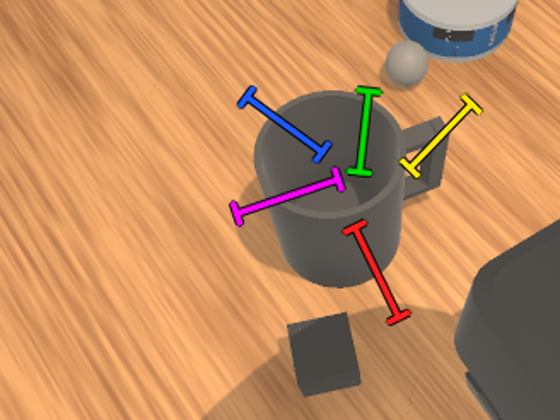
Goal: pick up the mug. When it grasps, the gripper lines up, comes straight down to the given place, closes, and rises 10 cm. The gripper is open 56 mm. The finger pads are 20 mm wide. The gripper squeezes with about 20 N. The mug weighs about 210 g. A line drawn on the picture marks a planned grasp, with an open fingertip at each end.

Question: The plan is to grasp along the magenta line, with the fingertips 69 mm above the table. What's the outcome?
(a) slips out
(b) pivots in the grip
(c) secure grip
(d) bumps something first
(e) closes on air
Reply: c
